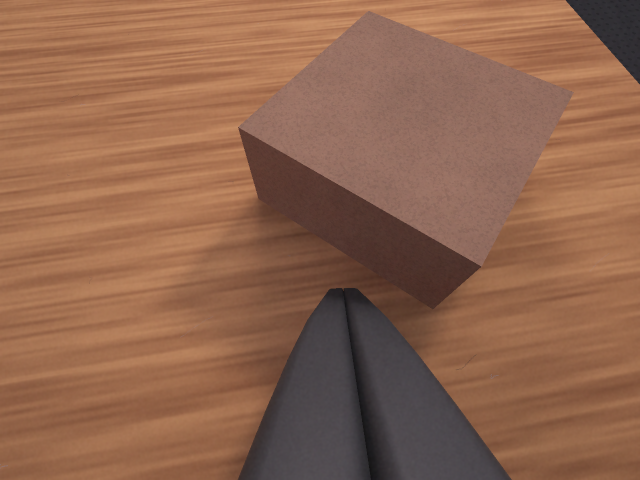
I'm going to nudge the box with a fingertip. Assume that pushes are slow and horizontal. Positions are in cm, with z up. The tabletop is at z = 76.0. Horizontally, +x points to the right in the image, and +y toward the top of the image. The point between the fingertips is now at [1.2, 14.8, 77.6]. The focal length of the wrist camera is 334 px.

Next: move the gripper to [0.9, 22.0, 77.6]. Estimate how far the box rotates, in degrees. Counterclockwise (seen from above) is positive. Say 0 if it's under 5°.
-29
